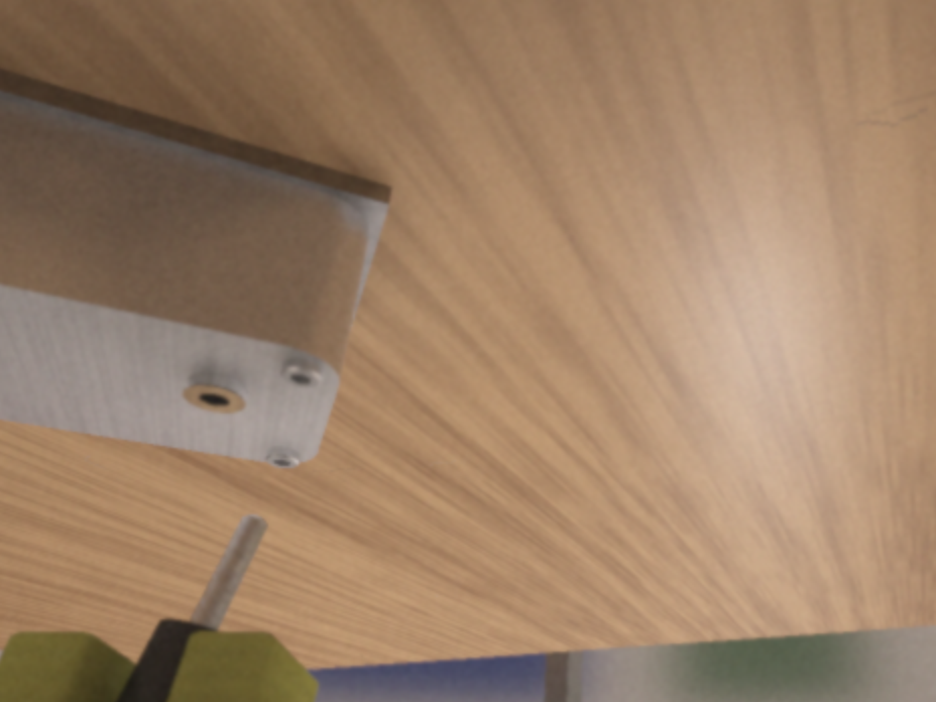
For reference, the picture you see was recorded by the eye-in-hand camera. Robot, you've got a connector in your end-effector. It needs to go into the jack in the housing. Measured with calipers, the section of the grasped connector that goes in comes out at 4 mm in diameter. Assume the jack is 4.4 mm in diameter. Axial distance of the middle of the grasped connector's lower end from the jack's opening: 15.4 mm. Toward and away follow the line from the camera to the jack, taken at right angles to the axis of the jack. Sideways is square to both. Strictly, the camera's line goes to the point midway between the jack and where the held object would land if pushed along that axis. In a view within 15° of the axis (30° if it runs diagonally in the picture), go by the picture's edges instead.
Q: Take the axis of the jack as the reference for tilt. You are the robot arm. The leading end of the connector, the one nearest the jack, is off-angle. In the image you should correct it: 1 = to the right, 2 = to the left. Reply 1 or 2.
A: 2
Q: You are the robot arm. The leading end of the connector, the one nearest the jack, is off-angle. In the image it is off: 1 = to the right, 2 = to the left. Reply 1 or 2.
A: 1
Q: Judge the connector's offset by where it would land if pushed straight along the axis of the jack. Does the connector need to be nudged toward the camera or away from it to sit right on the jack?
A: Toward it
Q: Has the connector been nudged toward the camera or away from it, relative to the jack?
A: Away from it
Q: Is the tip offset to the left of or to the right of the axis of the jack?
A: Right
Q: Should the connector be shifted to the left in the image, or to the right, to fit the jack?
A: It should be shifted to the left.
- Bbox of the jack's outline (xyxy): [198, 392, 230, 406]
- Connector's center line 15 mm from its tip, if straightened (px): (232, 619)
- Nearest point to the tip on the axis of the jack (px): (186, 495)
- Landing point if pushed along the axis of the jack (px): (278, 428)
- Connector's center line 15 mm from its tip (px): (209, 613)
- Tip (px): (256, 518)
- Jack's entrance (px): (214, 399)
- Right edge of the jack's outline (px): (230, 402)
